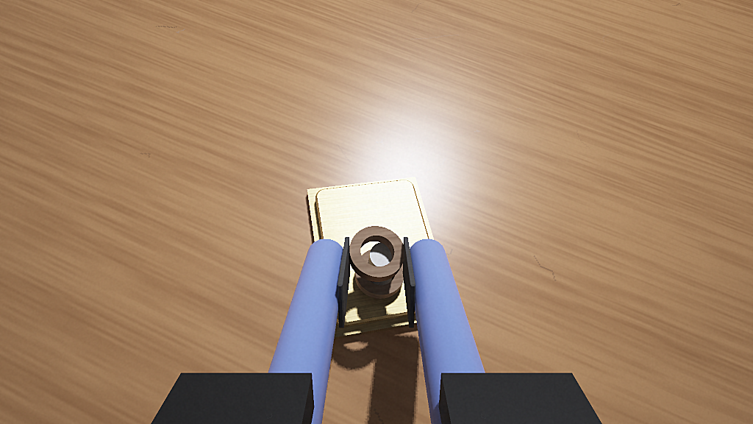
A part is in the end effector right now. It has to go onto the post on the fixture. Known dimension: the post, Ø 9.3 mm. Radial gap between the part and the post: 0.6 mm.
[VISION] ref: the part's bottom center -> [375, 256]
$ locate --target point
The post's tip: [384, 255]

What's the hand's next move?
Swing the part's top 4 degrees left, pivoting on its bottom. Move the part 2.6 mm right and 1.5 mm to the far side. Then guide it straight on.
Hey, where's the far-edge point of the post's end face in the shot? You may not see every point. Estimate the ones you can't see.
[387, 242]
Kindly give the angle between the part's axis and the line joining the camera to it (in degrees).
26 degrees
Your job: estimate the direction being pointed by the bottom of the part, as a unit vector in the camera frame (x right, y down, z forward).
[-0.16, 0.50, 0.85]
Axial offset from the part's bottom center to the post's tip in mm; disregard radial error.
0.7 mm
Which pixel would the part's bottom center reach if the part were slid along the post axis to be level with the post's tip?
[375, 257]
